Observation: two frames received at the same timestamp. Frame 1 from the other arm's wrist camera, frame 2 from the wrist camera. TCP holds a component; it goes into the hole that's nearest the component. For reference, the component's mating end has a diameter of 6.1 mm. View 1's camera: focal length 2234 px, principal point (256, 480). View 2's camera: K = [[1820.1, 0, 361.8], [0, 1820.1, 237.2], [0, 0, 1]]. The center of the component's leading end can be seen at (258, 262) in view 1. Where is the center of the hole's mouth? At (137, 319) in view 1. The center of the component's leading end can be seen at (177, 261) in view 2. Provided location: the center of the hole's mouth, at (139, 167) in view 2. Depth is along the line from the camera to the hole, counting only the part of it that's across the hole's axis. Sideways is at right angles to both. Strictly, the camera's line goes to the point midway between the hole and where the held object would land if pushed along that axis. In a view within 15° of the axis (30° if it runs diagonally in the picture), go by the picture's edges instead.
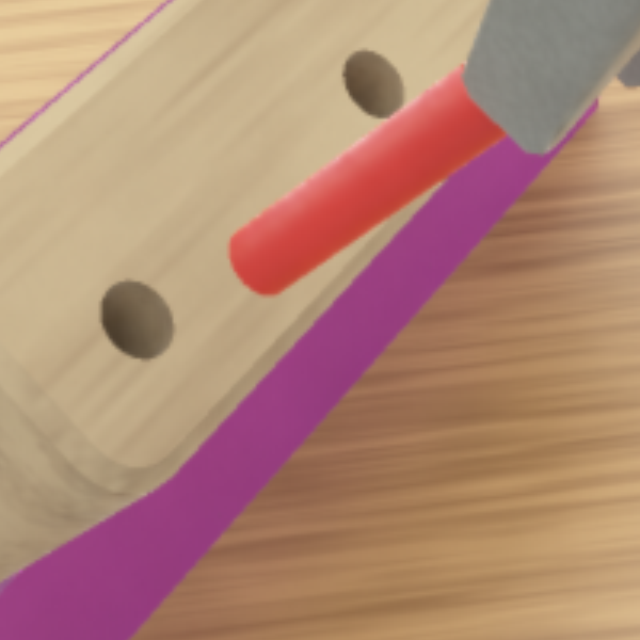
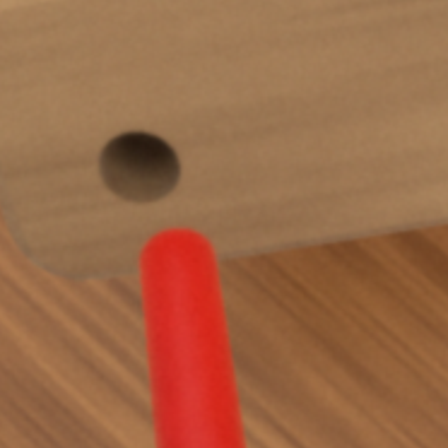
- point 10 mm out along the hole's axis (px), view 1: (197, 275)
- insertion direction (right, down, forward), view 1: [-0.52, 0.30, 0.80]
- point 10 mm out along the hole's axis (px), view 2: (126, 228)
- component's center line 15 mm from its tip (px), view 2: (191, 367)
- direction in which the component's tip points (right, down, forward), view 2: [-0.15, -0.51, 0.85]
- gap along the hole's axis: 0.0122 m
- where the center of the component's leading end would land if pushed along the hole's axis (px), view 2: (190, 185)
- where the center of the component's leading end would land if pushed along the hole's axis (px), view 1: (182, 316)

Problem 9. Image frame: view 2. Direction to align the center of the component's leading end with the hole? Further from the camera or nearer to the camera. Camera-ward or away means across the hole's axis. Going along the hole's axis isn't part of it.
nearer

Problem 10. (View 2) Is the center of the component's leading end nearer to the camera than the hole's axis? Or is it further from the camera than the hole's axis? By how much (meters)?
further, 0.0008 m

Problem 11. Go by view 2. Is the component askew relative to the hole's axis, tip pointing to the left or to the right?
left

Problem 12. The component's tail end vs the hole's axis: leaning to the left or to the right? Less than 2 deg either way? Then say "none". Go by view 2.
right

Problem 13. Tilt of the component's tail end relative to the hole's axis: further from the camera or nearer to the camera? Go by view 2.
nearer

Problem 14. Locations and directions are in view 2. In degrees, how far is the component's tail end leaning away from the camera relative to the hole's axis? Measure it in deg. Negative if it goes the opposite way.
-2

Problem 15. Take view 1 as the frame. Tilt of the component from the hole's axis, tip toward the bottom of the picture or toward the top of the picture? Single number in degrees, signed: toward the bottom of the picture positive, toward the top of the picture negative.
0

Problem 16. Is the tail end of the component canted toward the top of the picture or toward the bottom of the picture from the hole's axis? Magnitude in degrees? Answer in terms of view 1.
0 deg
